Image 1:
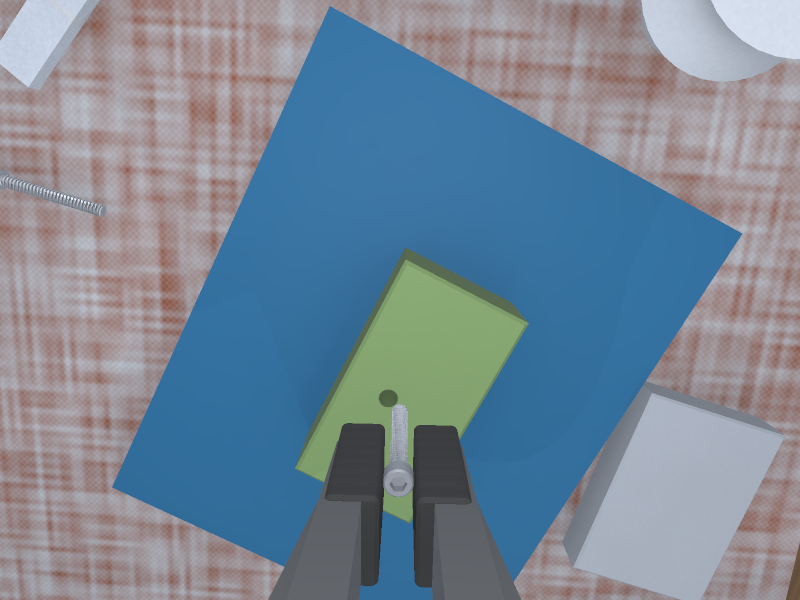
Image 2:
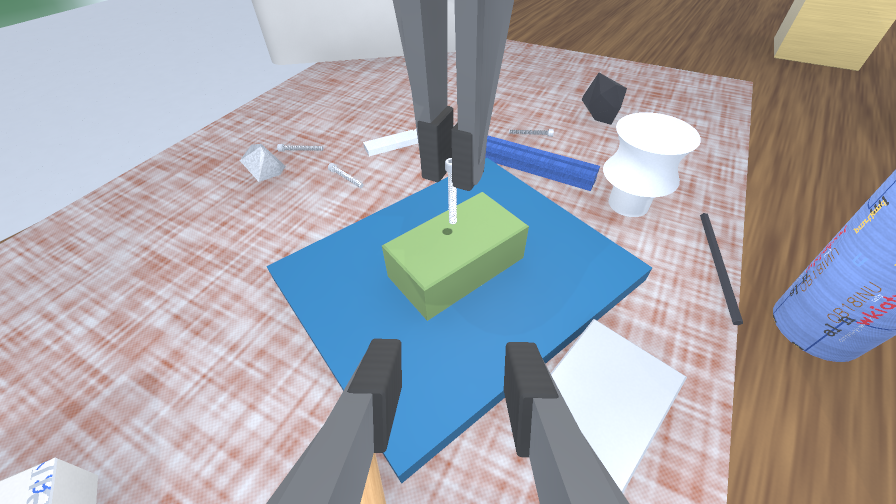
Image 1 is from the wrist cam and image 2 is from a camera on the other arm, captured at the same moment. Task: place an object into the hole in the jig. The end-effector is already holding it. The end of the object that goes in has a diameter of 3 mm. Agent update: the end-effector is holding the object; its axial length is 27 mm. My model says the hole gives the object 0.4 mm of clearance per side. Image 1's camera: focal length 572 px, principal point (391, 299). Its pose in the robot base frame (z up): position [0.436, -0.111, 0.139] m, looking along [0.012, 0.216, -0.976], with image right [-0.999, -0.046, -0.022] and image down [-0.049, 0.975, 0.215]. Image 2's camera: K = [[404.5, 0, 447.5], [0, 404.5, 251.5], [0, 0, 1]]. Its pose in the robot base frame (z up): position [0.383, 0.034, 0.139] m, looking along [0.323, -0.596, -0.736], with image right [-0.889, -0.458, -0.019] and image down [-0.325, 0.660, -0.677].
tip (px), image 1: (399, 410)
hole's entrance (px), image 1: (388, 398)
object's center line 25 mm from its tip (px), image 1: (398, 476)
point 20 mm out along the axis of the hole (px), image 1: (385, 443)
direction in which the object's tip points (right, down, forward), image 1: [0.02, -0.22, 0.98]
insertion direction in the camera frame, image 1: [0.02, -0.22, 0.98]
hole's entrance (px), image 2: (447, 231)
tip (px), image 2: (452, 221)
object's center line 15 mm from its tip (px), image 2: (452, 190)
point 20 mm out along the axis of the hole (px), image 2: (446, 191)
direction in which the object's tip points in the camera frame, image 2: [0.02, 0.68, 0.74]
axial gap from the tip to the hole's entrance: 5.9 mm
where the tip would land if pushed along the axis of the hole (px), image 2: (453, 233)
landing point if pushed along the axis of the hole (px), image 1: (400, 399)
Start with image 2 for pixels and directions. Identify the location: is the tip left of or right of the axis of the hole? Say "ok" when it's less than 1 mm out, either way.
right
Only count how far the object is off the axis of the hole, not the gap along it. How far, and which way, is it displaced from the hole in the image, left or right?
2.2 mm right
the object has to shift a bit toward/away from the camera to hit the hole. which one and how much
away, 1.0 mm
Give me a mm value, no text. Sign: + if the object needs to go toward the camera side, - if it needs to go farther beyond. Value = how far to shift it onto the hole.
-1.0
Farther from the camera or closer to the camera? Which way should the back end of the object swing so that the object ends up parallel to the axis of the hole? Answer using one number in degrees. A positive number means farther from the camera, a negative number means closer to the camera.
0
